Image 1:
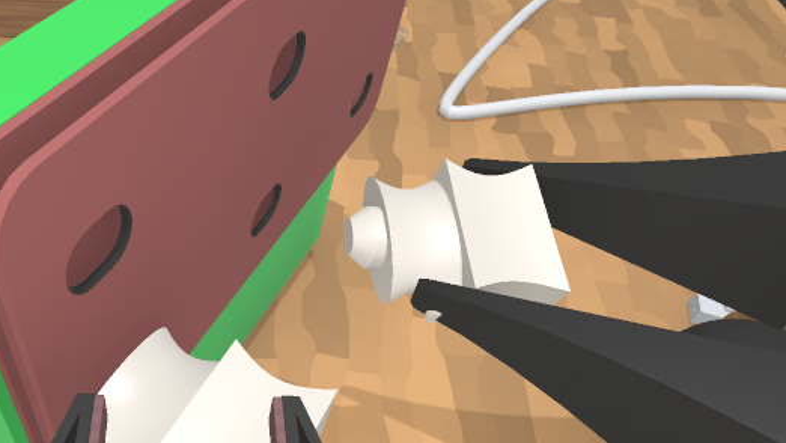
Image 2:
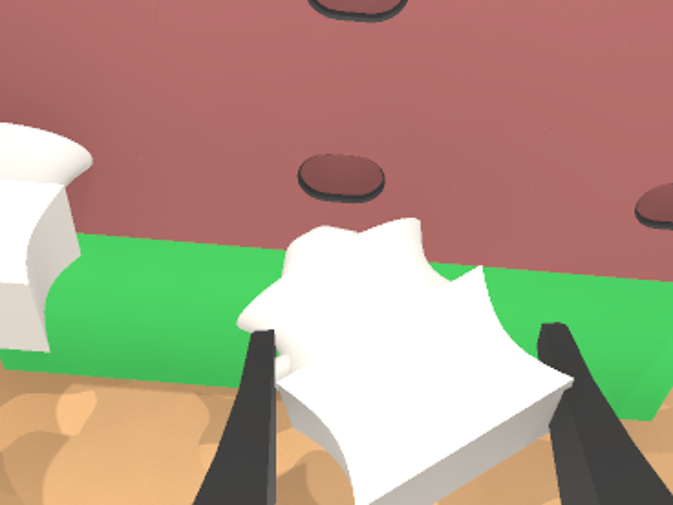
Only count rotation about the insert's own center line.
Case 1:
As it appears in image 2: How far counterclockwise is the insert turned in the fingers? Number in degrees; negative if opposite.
6
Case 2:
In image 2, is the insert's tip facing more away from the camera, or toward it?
Away
